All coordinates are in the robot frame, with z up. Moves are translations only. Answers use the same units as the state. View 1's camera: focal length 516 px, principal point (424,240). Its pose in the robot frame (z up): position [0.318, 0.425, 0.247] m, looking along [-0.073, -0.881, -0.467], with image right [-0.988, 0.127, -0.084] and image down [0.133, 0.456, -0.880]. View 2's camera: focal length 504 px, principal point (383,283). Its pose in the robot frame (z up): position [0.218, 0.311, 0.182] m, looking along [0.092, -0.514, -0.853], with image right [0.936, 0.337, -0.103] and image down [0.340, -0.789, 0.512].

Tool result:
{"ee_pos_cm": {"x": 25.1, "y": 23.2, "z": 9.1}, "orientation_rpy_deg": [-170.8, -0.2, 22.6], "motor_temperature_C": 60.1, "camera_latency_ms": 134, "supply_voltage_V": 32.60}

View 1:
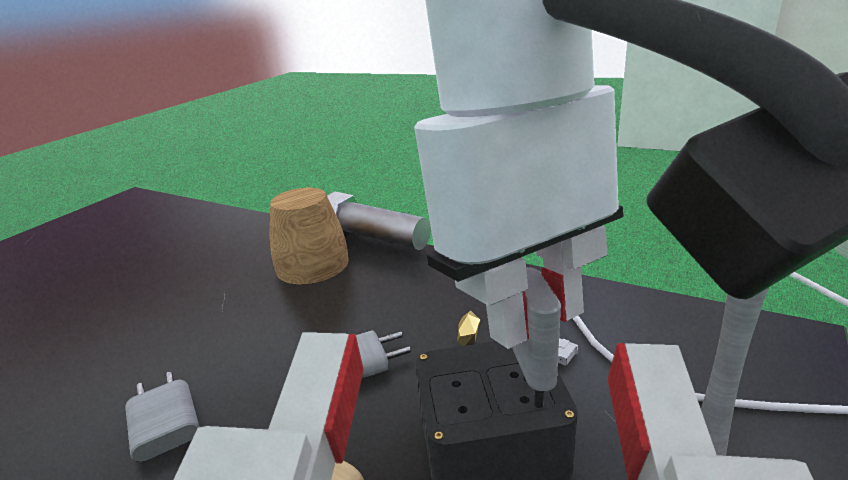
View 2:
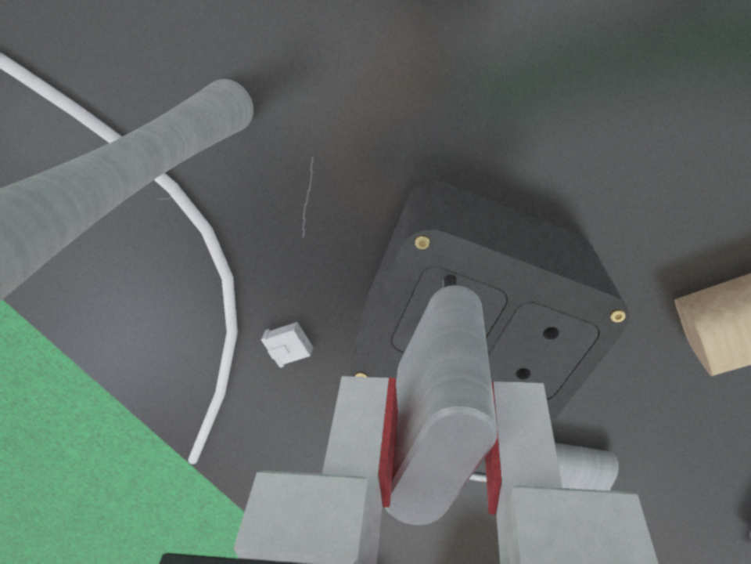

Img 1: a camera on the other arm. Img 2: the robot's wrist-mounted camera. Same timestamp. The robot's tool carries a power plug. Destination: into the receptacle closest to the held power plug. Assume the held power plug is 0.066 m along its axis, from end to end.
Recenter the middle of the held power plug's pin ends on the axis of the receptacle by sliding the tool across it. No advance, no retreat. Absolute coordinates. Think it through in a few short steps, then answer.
Now at {"x": 25.1, "y": 23.2, "z": 9.1}
Move by {"x": 0.6, "y": -0.6, "z": 0.0}
x: 25.1 + 0.6 = 25.7
y: 23.2 - 0.6 = 22.6
z: 9.1 + 0.0 = 9.1
Final answer: {"x": 25.7, "y": 22.6, "z": 9.1}
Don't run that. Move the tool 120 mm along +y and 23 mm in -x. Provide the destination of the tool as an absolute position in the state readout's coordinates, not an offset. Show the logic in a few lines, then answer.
Now at {"x": 25.1, "y": 23.2, "z": 9.1}
Move by {"x": -2.3, "y": 12.0, "z": 0.0}
x: 25.1 - 2.3 = 22.8
y: 23.2 + 12.0 = 35.2
z: 9.1 + 0.0 = 9.1
Final answer: {"x": 22.8, "y": 35.2, "z": 9.1}
